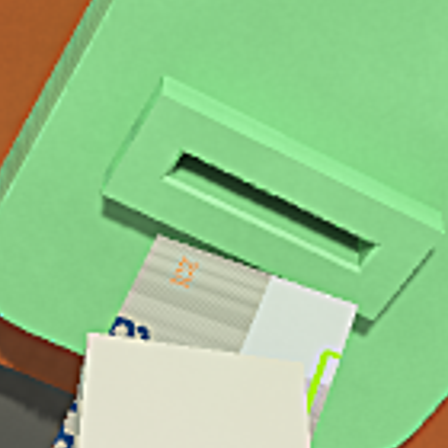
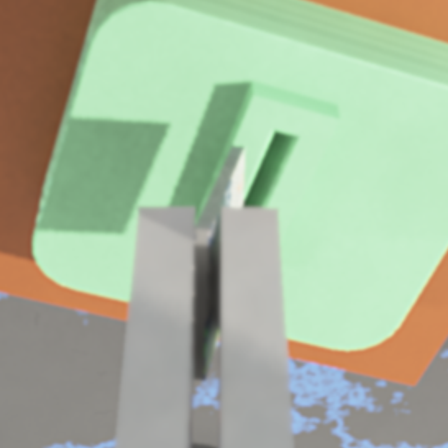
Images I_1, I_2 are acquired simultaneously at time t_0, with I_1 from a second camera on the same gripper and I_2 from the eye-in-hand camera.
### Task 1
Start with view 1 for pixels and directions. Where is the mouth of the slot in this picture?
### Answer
(273, 213)
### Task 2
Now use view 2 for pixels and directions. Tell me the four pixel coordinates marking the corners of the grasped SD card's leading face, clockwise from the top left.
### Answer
(232, 145), (245, 146), (239, 277), (227, 275)
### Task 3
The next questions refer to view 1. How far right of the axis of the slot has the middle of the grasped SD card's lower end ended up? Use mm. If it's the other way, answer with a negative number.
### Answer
-2
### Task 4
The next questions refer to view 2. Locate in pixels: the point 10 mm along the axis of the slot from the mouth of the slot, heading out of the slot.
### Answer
(261, 230)
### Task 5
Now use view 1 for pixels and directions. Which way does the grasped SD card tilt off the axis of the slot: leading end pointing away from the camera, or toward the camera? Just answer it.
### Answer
toward
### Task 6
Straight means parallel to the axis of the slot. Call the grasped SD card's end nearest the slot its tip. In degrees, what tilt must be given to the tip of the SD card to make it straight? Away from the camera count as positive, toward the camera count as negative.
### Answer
+8°
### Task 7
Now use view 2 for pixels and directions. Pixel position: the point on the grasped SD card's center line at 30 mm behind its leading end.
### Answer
(202, 300)
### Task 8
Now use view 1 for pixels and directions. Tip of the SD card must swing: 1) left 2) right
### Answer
1
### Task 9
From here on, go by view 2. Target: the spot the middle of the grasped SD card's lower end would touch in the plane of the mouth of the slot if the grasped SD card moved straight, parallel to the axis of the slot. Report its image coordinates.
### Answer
(234, 188)
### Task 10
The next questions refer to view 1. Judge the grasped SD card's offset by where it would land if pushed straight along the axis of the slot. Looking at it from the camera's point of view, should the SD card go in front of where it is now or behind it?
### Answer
front
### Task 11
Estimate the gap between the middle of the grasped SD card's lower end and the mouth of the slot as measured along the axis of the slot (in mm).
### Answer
7 mm
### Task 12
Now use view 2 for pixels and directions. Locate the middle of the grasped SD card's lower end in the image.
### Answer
(235, 212)
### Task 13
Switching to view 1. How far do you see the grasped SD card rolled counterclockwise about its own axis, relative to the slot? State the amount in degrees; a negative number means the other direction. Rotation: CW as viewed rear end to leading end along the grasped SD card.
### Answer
18
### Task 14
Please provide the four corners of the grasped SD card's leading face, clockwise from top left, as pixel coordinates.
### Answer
(158, 233), (358, 304), (354, 316), (155, 246)
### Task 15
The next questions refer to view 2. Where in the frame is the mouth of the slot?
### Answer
(258, 193)
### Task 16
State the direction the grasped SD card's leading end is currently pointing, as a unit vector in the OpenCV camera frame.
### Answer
[0.17, -0.39, 0.90]
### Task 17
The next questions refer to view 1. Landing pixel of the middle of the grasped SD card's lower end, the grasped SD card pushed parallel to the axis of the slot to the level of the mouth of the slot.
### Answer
(256, 240)
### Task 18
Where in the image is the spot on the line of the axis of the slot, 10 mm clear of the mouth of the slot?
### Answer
(273, 265)
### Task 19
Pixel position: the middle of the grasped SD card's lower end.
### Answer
(256, 274)
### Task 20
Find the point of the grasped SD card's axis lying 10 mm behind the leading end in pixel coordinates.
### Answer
(229, 337)
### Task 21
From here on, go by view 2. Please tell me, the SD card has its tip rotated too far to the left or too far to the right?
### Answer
Too far to the right.
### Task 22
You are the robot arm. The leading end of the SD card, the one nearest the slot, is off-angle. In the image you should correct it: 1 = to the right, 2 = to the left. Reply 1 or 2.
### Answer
2
